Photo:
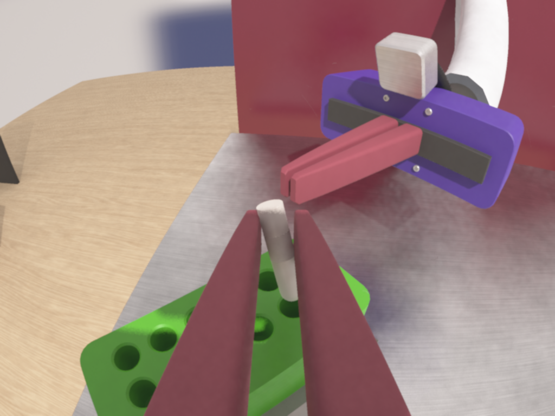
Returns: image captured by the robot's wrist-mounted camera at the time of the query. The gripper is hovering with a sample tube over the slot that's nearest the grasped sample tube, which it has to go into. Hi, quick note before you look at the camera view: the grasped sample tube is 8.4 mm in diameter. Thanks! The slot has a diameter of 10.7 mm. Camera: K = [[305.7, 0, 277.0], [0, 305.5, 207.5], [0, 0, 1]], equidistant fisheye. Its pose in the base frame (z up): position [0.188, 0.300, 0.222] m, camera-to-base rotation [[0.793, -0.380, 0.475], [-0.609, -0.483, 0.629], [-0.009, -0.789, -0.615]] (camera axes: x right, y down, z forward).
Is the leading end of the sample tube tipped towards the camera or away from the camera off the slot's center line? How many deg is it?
towards, 16°

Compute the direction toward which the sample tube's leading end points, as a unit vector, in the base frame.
[-0.01, -0.37, -0.93]

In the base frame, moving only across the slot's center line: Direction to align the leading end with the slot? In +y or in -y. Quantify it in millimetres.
+y, 1.4 mm

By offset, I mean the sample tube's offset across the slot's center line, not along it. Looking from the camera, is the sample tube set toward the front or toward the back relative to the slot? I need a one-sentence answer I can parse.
It is set toward the front.

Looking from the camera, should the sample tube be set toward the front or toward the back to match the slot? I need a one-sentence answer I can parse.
It should be set toward the back.

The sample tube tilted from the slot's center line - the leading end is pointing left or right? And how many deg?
right, 14°

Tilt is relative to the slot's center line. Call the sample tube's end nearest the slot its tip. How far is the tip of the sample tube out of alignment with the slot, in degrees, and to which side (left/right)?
14 degrees, right

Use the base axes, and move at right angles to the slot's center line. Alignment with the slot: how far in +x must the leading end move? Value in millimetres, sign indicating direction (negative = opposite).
+1.2

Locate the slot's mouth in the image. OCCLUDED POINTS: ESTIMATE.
[293, 305]

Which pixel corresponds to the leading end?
[293, 298]

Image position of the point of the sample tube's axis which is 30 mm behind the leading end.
[274, 223]

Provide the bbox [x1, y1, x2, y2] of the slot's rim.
[279, 294, 307, 316]

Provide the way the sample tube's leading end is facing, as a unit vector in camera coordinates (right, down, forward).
[0.23, 0.91, 0.34]

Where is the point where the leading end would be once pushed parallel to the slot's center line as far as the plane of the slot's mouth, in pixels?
[293, 309]
